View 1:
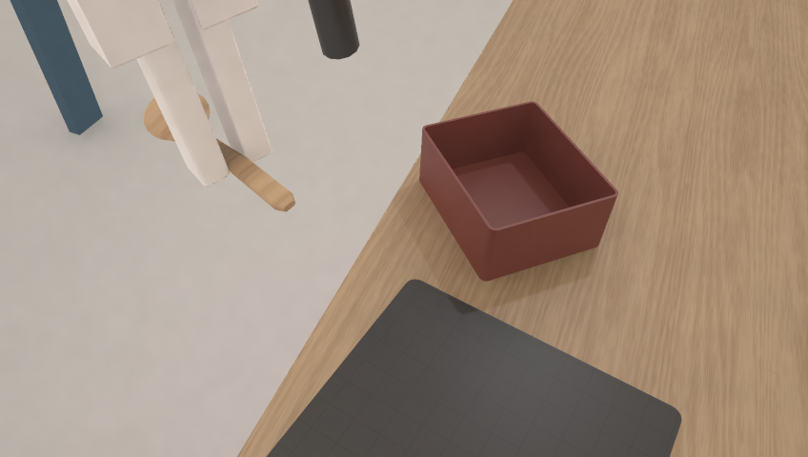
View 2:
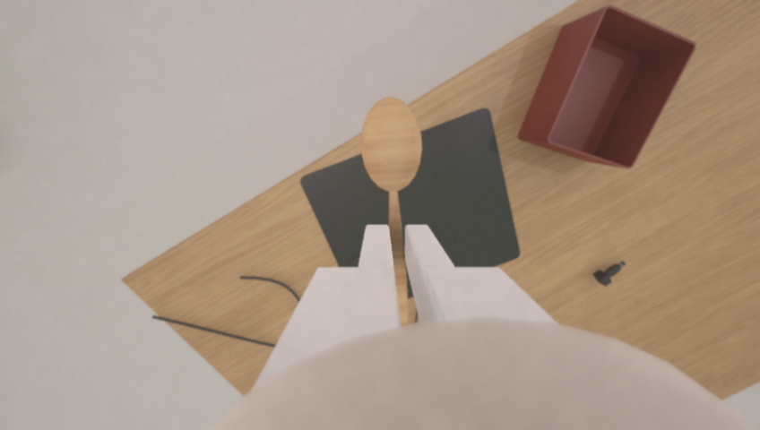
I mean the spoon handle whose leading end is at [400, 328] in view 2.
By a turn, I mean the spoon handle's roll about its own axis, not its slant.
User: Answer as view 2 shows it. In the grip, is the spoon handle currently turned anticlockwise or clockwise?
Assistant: Clockwise
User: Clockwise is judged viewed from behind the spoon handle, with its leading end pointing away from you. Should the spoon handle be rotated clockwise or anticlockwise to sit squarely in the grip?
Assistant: Anticlockwise
